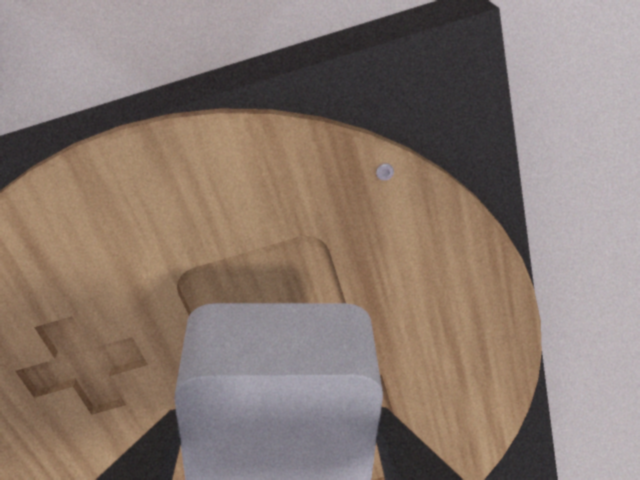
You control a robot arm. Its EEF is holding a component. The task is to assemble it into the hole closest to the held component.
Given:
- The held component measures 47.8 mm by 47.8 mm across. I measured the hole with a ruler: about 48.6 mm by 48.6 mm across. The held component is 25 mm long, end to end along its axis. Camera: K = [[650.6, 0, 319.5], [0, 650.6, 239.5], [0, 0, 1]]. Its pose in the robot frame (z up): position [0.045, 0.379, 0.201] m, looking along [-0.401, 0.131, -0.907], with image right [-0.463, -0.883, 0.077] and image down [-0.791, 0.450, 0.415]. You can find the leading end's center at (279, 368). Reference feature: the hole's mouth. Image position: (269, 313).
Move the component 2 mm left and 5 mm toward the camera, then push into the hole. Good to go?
Not yet. That move goes the wrong way. Tilt the component's tail end 3° right and 5° toward the camera, pivoting on its leading end. Roll it 17° counterclockwise, as seen from its tail end. Move the component 2 mm left and 5 mm away from the camera. Then push it straight in.
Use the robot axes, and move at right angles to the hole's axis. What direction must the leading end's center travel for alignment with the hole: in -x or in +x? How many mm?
-x, 3 mm
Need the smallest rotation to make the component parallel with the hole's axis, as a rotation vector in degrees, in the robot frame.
[5, 3, 0]
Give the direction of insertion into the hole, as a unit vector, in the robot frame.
[0.10, -0.02, -0.99]
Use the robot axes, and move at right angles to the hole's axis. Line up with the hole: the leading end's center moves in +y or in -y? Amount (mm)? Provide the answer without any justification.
+y, 4 mm
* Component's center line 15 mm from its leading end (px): (279, 411)
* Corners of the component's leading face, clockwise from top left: (184, 302), (373, 302), (359, 423), (198, 425)
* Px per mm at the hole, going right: 3.1
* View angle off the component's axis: 47°
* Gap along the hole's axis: 31 mm
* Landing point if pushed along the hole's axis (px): (274, 301)
